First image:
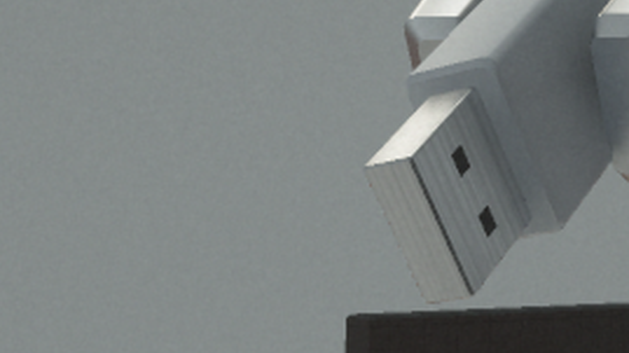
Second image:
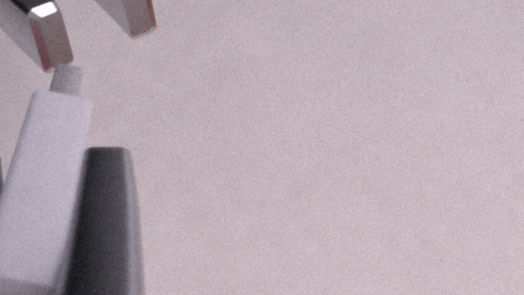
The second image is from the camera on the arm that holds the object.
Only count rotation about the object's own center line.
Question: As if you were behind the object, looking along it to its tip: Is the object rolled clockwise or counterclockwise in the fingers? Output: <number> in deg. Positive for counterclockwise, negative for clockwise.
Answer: -12
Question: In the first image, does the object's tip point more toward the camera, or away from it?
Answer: Toward
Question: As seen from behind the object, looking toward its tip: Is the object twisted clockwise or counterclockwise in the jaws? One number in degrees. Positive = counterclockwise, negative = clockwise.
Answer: -12
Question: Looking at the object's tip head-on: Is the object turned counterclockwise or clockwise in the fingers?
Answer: Counterclockwise
